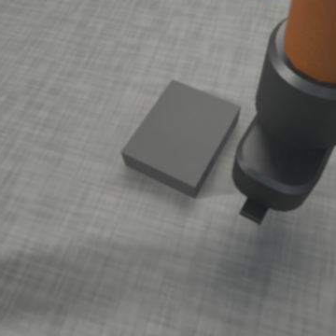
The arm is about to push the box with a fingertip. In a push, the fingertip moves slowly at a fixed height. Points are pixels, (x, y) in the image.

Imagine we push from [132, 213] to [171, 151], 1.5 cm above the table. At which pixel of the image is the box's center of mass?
[183, 136]

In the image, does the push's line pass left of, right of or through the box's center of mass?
Through it

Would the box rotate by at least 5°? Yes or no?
No
